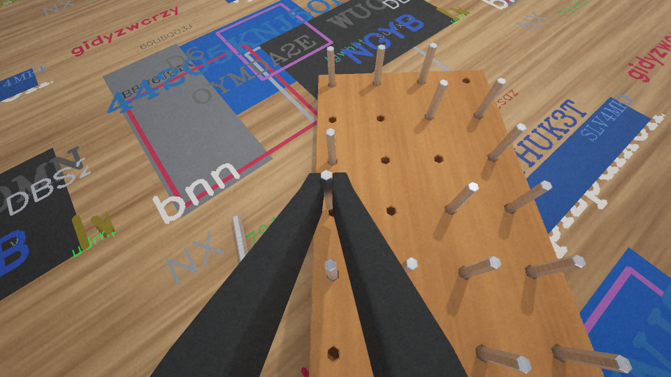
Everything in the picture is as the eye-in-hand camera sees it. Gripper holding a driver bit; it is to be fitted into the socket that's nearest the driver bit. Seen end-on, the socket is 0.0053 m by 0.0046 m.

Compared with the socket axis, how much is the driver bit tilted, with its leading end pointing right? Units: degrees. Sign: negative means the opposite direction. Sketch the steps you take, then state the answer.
Leading end at (330, 205)
30 mm back along its center line: (326, 177)
If it were straight, that would be at (326, 177)
The difference has a component of 0.4 px left
At about 2.47 px/mm, that's 0.4 / 2.47 = 0.2 mm
Its rear end leans asin(0.2 / 30) = 0° that way
So: 0

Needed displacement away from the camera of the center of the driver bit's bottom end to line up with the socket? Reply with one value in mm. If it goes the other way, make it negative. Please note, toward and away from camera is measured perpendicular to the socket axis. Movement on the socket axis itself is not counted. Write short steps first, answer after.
Leading end at (330, 205), socket at (332, 211)
Gap along the axis ≈ 4.1 mm
Pushed straight in, it lands at (330, 208)
Its miss has a component of 3.1 px farther from the camera
Scale that way ≈ 1.77 px/mm
Offset = 3.1 / 1.77 = 1.8 mm
So: -1.8
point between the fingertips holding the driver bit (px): (328, 185)
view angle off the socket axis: 21°
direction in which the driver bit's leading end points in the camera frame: [0.03, 0.45, 0.89]
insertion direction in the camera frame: [0.03, 0.45, 0.89]
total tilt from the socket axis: 0°
